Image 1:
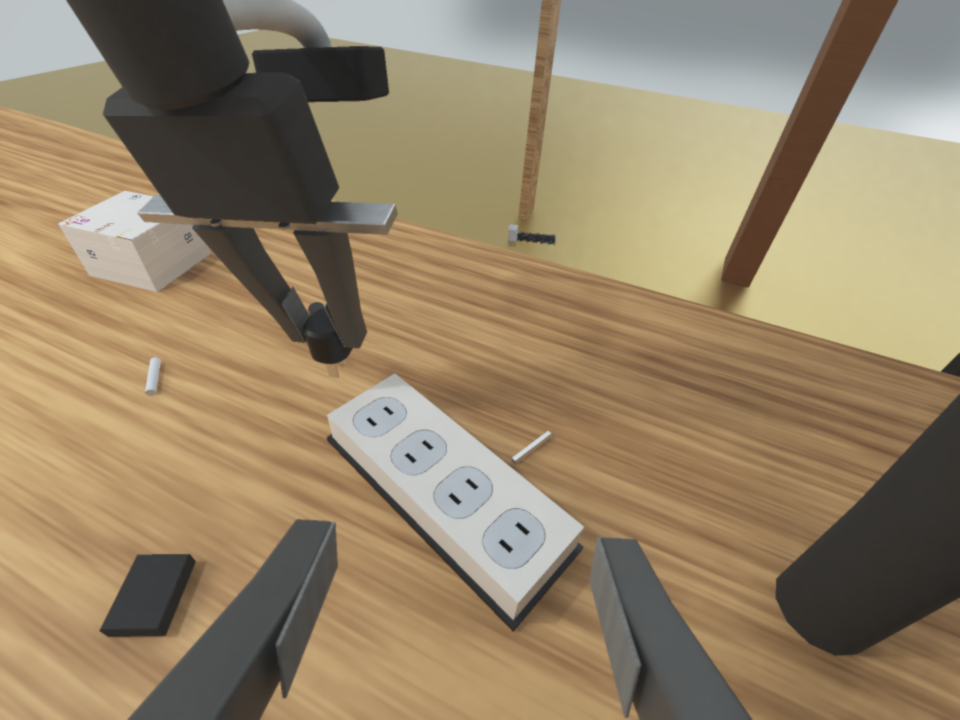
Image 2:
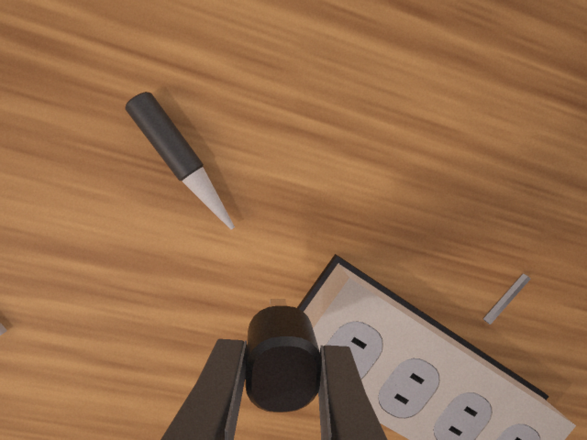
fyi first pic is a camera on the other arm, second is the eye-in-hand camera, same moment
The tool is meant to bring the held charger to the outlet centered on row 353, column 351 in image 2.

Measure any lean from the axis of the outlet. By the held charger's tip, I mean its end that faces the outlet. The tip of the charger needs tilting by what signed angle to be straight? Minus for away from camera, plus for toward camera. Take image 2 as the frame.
-2°
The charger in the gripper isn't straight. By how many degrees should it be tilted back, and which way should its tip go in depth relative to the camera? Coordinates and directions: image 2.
2°, tip away from the camera
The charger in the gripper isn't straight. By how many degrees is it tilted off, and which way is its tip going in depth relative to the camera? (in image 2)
2°, tip toward the camera
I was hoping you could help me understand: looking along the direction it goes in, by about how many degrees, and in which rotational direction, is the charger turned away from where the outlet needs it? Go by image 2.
32° counterclockwise
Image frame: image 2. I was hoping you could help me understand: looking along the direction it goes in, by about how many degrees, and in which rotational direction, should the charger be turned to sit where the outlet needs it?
32° clockwise
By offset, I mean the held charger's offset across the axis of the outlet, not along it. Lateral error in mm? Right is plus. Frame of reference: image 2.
-25.2 mm
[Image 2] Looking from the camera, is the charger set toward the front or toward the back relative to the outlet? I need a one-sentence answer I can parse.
It is set toward the front.
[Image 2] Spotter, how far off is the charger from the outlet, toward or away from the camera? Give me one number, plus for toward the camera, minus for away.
+34.8 mm
